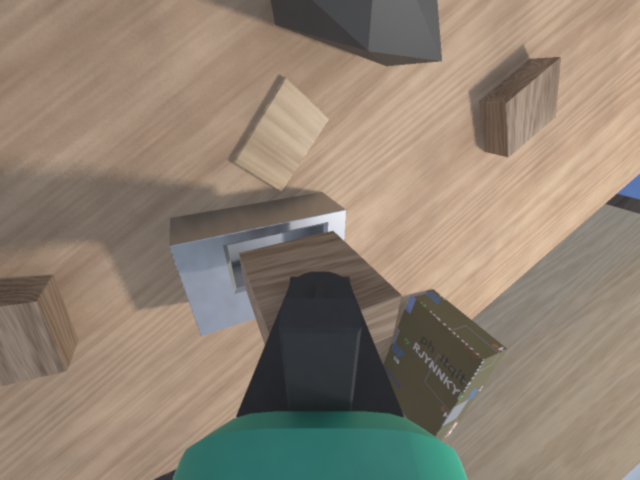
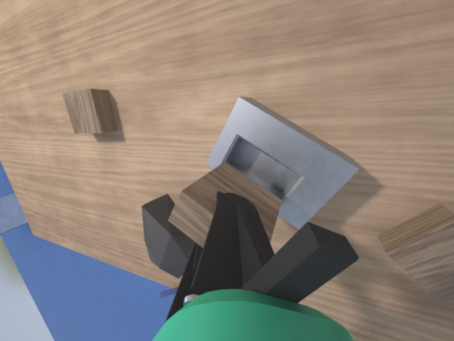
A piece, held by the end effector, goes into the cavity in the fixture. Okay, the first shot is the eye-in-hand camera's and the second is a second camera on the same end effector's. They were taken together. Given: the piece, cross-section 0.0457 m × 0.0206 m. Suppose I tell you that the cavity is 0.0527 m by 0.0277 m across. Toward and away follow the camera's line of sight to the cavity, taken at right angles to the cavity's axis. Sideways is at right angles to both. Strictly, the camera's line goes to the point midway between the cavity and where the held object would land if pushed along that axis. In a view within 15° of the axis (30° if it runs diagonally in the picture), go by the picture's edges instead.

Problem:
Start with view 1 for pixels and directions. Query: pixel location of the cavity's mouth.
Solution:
[281, 257]
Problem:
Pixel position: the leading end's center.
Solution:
[290, 258]
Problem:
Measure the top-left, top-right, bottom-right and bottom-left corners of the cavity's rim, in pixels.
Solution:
[227, 247], [325, 225], [324, 265], [237, 290]
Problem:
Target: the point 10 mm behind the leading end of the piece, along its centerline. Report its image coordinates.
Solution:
[297, 270]
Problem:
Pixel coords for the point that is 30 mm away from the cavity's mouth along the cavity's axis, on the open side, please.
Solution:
[302, 291]
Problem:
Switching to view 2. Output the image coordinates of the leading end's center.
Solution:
[245, 191]
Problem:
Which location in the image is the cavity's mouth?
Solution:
[258, 171]
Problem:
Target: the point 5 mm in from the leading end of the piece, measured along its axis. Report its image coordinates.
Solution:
[243, 194]
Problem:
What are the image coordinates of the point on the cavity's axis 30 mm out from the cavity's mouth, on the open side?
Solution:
[246, 187]
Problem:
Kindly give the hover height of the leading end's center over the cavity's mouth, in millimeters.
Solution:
16.9 mm
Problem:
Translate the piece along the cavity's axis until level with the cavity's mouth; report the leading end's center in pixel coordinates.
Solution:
[252, 182]
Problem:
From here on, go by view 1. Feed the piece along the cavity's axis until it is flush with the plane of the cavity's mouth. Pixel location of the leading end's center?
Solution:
[279, 242]
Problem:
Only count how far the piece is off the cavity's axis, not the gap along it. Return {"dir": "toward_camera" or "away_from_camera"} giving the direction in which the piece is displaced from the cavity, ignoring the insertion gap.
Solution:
{"dir": "toward_camera"}
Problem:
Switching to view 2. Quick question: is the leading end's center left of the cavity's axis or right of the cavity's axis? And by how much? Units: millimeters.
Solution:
Left, 4.3 mm
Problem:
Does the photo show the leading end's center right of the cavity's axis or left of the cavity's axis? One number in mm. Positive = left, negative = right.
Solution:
4.3
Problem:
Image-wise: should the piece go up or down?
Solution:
Up
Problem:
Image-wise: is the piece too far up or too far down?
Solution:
Too far down
